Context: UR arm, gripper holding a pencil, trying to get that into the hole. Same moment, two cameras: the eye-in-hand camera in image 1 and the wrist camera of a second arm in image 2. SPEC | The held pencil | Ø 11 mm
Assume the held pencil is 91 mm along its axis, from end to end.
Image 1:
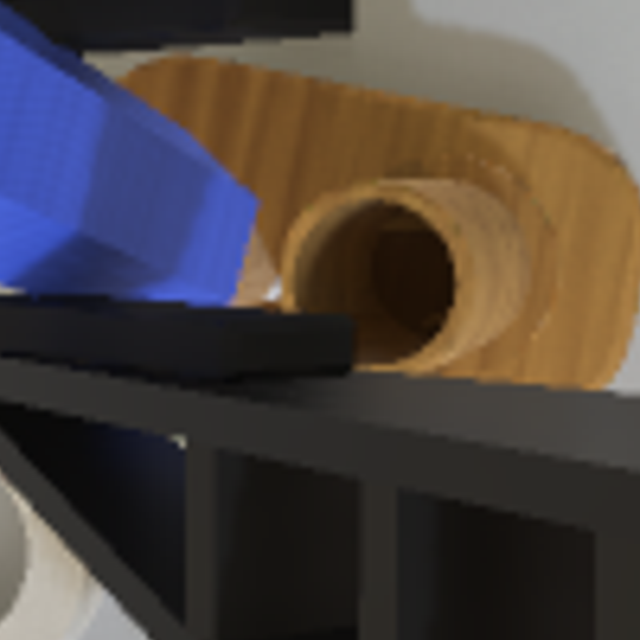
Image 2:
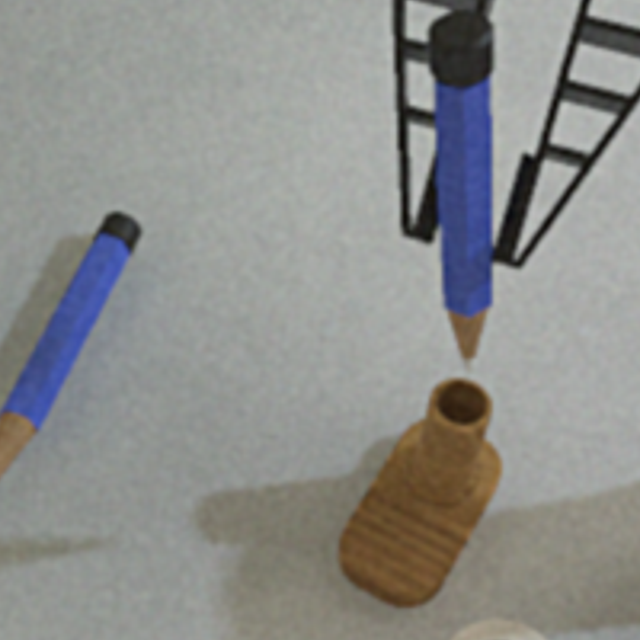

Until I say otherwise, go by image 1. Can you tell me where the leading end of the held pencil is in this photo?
(273, 290)

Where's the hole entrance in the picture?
(373, 282)

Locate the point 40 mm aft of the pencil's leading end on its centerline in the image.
(59, 179)

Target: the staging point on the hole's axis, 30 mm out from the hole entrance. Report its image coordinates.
(262, 306)

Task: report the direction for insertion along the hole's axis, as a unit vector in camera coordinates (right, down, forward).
[0.31, -0.01, 0.95]

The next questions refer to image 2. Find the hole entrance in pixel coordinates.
(461, 402)

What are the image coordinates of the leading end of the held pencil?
(468, 371)

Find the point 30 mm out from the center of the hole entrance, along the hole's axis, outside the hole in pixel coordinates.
(484, 320)

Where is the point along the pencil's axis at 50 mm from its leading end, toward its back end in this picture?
(464, 204)

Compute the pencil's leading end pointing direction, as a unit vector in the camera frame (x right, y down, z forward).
[0.14, 0.66, 0.74]

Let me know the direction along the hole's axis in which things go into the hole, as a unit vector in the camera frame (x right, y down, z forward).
[-0.03, 0.62, 0.78]

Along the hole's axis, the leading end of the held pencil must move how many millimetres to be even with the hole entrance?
16 mm

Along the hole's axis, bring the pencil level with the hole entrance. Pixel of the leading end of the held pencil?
(457, 413)

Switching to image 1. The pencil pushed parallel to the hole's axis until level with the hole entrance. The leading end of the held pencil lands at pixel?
(330, 279)

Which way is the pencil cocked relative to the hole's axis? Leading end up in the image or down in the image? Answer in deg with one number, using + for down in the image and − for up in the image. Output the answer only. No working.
10.1

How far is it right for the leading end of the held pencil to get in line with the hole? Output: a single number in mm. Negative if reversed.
3

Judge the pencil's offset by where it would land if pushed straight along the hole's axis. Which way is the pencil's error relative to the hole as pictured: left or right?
Left

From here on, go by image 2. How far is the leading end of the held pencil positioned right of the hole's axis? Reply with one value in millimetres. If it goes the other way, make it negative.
0
